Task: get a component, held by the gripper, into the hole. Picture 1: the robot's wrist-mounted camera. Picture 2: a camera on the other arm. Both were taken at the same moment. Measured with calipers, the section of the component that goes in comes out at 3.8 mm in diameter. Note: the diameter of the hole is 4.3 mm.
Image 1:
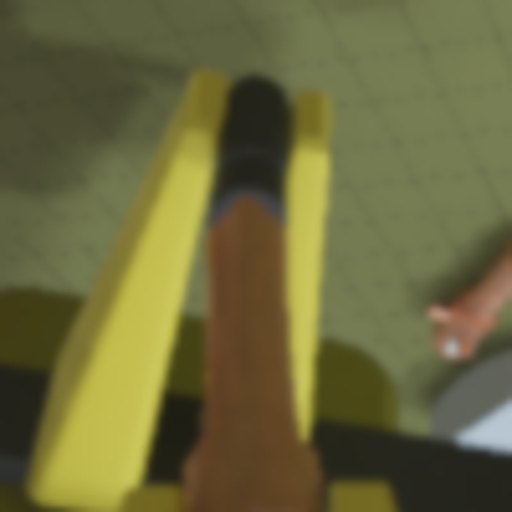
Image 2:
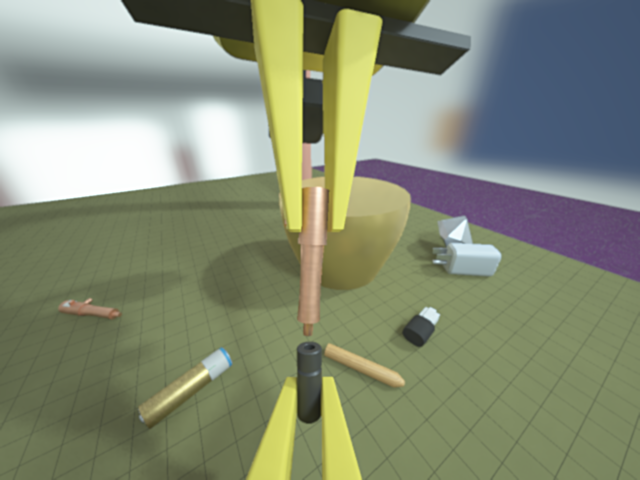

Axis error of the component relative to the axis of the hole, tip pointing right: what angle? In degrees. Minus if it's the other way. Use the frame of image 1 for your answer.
-3

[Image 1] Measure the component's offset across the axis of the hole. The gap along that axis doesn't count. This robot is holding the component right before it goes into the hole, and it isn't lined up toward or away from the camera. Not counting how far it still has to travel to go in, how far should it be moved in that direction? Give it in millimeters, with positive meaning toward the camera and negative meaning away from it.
-4 mm
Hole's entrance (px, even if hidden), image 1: (248, 224)
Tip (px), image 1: (247, 211)
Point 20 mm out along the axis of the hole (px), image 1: (239, 350)
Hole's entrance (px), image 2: (309, 346)
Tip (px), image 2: (307, 334)
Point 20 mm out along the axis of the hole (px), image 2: (309, 294)
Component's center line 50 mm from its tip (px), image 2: (314, 207)
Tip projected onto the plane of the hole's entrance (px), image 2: (307, 341)
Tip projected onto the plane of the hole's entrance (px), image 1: (248, 194)

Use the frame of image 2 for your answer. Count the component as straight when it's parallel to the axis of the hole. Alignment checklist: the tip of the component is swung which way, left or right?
left
